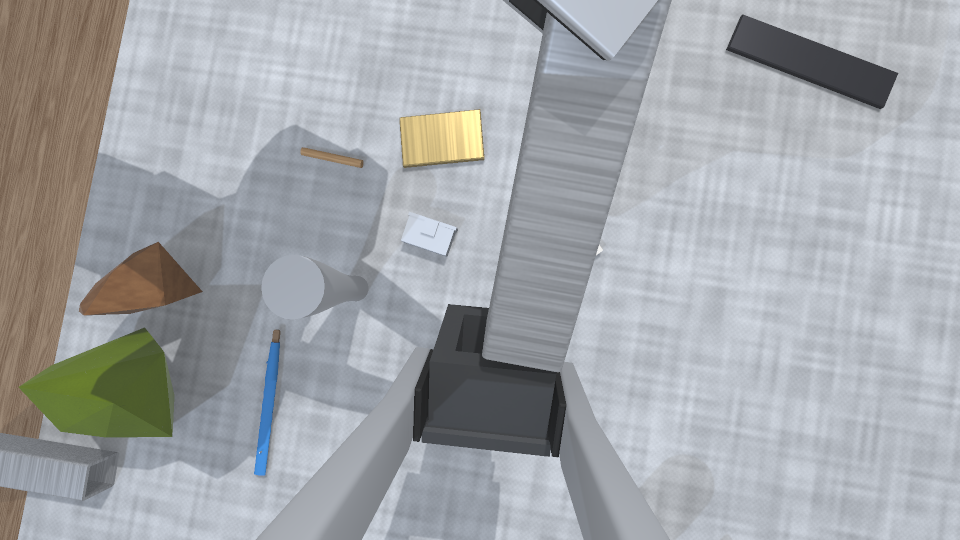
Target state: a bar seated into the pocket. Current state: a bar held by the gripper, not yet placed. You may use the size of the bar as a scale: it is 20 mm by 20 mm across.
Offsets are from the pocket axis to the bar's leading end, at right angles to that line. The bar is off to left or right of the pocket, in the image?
Right

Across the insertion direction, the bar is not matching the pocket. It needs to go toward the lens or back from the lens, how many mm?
Back from the lens, 9.3 mm.

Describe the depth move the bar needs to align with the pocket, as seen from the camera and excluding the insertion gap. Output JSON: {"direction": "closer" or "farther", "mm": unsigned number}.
{"direction": "farther", "mm": 9.3}

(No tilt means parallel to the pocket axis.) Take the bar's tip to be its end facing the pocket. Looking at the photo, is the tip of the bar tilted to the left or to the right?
To the left.

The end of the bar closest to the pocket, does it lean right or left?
It leans left.

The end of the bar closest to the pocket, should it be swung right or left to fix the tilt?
It should be swung right.

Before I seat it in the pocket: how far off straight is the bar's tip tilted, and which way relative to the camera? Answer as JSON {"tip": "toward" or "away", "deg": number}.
{"tip": "away", "deg": 2}

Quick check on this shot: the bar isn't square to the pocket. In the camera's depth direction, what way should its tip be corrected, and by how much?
Toward the camera, 2°
